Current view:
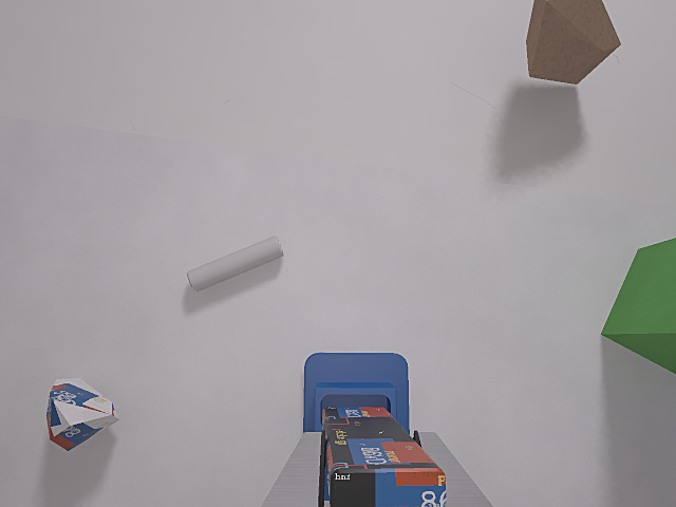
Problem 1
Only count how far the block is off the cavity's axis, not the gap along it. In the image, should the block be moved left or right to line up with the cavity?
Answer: Right

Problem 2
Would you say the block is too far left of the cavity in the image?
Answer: Yes

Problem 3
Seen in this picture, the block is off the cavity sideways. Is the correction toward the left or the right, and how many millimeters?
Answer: Toward the right, 0.8 mm

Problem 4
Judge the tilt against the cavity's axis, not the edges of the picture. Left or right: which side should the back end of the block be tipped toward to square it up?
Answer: Left

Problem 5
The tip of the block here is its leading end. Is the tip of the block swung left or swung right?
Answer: It's swung left.

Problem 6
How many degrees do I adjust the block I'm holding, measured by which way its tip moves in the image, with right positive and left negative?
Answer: 3°

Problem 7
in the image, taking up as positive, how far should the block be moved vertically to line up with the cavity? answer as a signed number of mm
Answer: +0.9 mm

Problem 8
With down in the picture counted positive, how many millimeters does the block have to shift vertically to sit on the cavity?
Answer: -0.9 mm
